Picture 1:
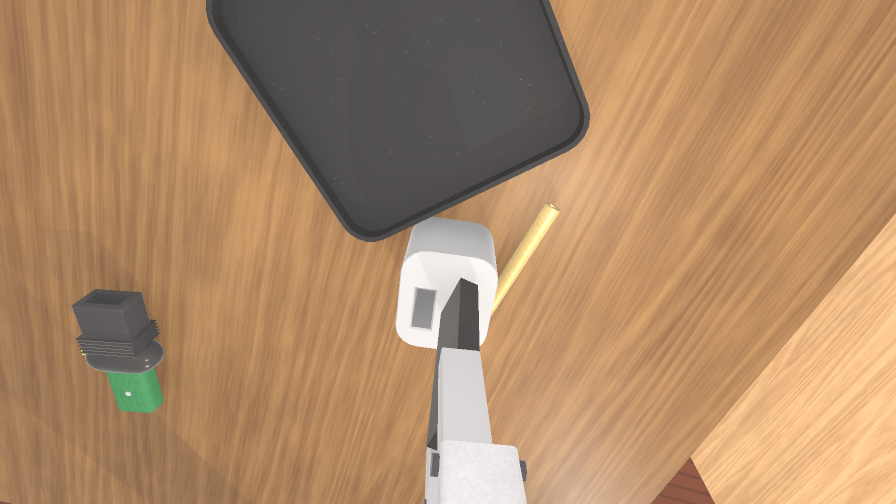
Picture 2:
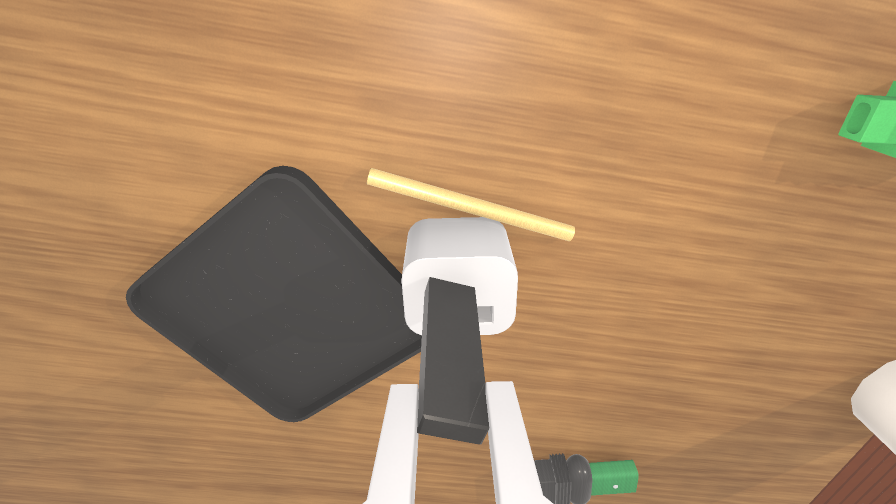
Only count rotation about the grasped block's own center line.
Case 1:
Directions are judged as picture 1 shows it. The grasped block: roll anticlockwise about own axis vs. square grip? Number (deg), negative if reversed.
-17

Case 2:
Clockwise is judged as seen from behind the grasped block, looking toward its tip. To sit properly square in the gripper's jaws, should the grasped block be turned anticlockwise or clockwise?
anticlockwise

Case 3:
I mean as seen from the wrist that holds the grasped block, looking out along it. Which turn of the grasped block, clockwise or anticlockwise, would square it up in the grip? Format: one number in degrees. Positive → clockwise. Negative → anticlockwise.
-17
